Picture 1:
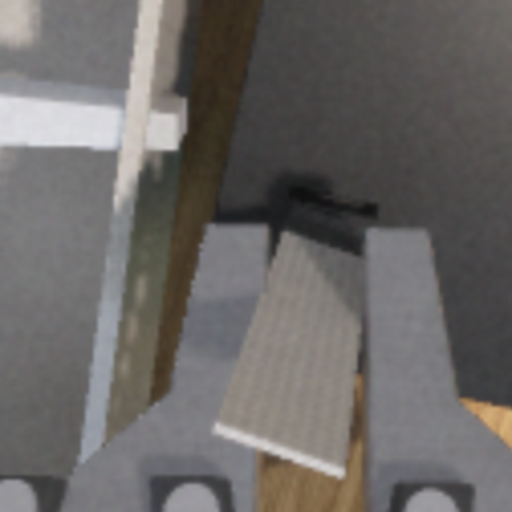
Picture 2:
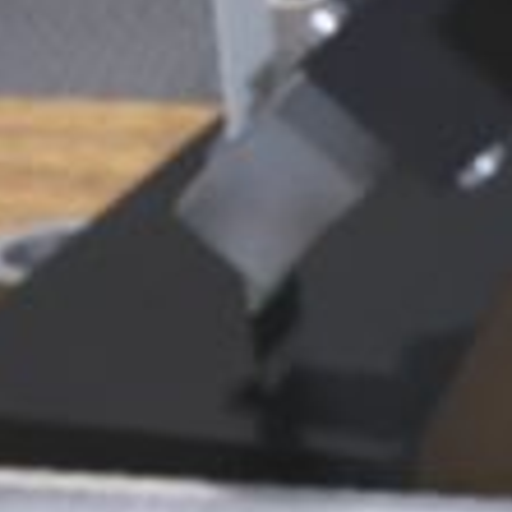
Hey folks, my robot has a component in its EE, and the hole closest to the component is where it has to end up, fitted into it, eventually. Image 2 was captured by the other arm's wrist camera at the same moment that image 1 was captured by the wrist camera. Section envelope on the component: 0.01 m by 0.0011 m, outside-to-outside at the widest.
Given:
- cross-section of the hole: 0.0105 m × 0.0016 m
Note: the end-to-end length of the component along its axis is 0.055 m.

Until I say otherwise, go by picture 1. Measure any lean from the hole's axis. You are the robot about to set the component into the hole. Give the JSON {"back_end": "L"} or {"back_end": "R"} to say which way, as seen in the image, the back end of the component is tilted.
{"back_end": "L"}

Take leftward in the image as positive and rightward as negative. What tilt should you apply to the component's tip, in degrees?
4.4°

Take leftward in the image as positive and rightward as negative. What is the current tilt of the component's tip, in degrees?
-4.4°

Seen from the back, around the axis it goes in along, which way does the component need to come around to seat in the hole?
Counterclockwise

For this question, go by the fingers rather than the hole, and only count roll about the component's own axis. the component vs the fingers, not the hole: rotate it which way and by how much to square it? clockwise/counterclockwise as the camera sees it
counterclockwise, 16.2°

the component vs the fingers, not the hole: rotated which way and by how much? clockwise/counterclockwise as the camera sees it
clockwise, 16.2°

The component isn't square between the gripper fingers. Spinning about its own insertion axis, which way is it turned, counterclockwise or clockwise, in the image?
clockwise

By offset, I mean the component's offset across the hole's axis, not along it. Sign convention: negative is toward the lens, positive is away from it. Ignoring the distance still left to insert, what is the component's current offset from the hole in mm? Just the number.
1.9

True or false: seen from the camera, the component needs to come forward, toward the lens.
True
